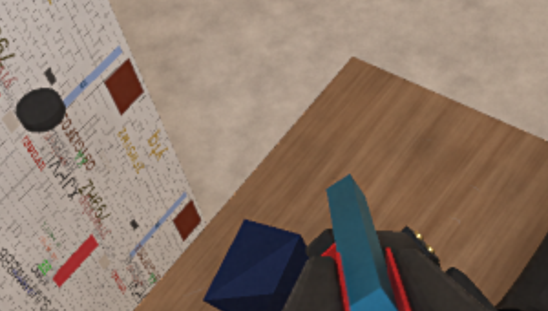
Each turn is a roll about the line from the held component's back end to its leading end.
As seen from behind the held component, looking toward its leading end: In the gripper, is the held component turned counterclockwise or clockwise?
counterclockwise
